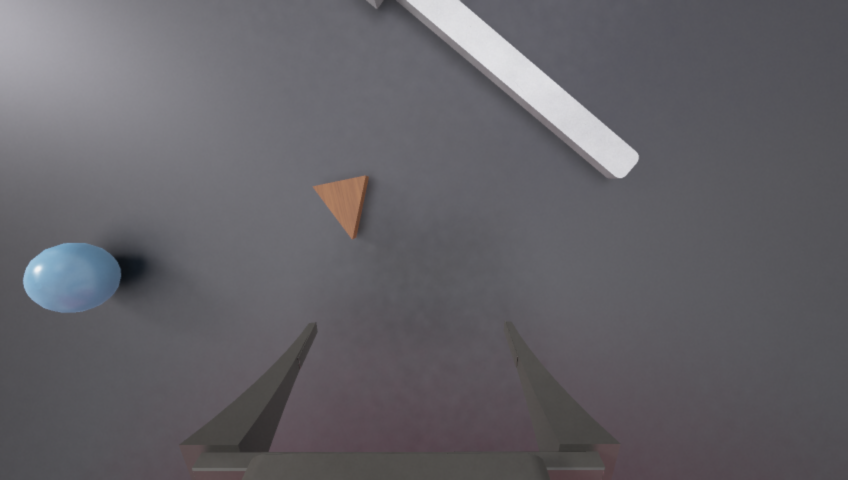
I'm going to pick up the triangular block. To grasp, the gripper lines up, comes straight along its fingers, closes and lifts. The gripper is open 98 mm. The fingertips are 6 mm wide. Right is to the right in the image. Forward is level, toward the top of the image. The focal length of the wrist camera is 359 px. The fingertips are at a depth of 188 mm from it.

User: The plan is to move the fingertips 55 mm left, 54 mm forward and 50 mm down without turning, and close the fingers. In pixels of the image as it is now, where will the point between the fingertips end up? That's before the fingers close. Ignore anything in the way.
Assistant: (328, 217)

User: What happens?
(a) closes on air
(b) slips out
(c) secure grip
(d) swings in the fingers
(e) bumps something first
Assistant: c

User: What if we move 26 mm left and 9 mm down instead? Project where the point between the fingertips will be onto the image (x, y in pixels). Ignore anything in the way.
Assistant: (363, 320)

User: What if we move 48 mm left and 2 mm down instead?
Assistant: (319, 324)

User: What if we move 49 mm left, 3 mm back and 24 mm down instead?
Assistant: (330, 316)

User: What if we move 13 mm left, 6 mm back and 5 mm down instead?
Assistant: (386, 333)

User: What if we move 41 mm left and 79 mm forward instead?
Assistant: (327, 173)

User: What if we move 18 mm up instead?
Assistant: (408, 339)

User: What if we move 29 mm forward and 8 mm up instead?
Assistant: (409, 274)
